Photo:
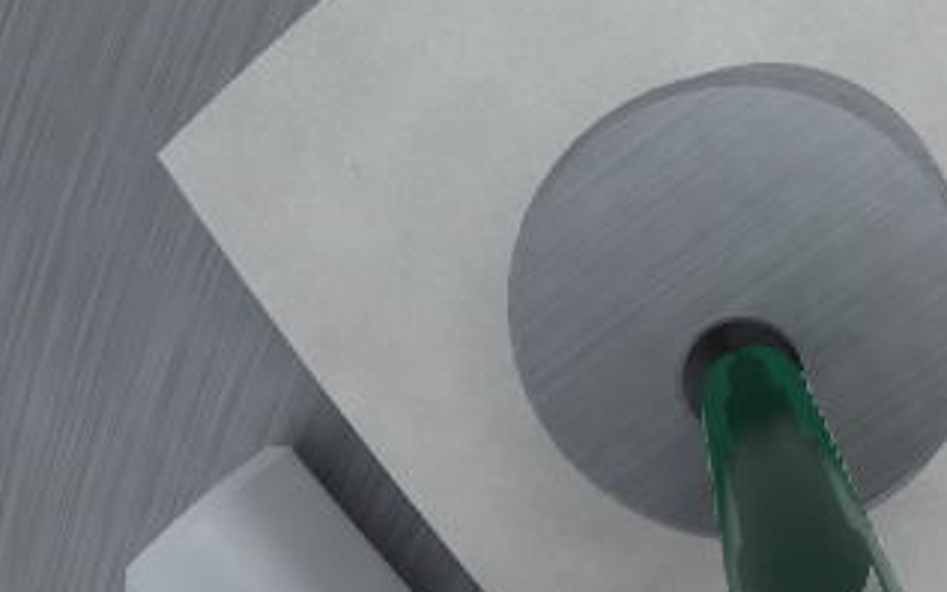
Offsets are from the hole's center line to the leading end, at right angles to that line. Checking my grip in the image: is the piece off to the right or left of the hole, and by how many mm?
Right, 1.4 mm
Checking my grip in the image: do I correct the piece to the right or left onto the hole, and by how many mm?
Left, 1.4 mm
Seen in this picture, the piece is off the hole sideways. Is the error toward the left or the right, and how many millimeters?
Toward the right, 1.4 mm
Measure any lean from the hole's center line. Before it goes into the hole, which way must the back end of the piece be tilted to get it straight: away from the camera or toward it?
The back end must be tilted 3° away from the camera.
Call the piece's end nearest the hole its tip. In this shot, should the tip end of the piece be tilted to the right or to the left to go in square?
It should be tilted to the right.
